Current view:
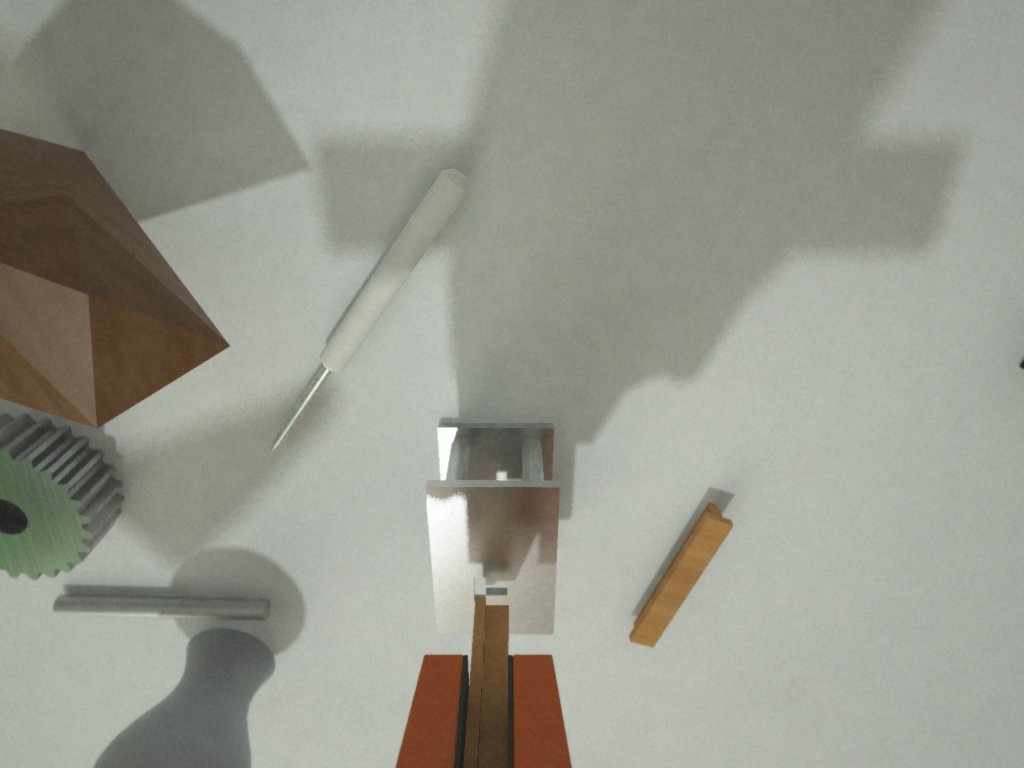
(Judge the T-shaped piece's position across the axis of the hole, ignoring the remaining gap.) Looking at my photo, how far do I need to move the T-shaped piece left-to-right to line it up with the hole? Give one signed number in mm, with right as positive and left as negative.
-0.6 mm
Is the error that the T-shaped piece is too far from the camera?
No
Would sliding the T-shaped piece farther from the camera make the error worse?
No
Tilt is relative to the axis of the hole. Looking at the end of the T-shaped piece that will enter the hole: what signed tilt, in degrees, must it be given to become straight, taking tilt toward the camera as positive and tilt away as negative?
2.3°
